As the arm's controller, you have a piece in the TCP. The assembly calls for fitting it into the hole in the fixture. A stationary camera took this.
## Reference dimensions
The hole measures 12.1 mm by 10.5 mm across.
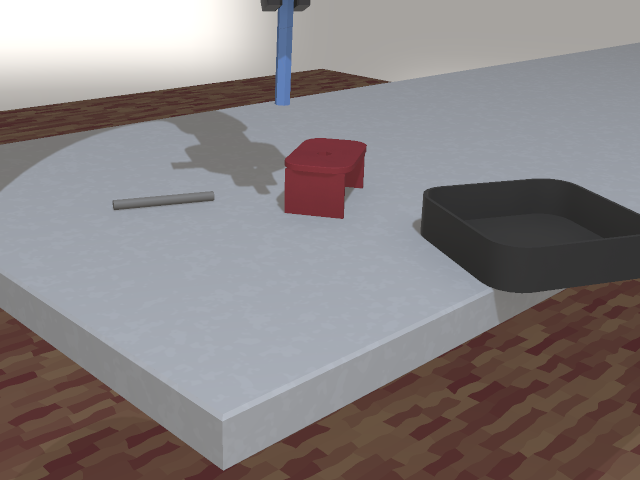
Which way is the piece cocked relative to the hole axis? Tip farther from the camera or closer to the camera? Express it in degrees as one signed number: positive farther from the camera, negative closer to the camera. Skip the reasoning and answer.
-2

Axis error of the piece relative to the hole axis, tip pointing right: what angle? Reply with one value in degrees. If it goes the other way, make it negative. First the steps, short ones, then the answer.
Tip at (282, 104)
50 mm back along its center line: (284, 33)
If it were straight, that would be at (282, 33)
The difference has a component of 1.7 px right
At about 1.42 px/mm, that's 1.7 / 1.42 = 1.2 mm
Its top leans asin(1.2 / 50) = 1° that way, so its tip points left
Answer: -1

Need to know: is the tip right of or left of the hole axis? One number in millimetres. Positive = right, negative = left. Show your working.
Tip at (282, 104), hole at (324, 153)
Gap along the axis ≈ 43.6 mm
Pushed straight in, it lands at (281, 162)
Its miss has a component of 42.6 px left
Scale that way ≈ 1.32 px/mm
Offset = 42.6 / 1.32 = 32.3 mm
Answer: -32.3
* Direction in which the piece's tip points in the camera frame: [-0.05, 0.95, 0.32]
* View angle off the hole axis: 75 degrees
